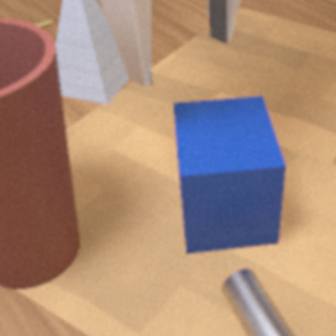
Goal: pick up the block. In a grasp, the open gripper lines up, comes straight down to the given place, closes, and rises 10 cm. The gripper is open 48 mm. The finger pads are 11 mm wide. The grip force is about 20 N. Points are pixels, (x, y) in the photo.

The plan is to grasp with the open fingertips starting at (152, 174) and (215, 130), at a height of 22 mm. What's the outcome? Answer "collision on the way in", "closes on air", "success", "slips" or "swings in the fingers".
slips
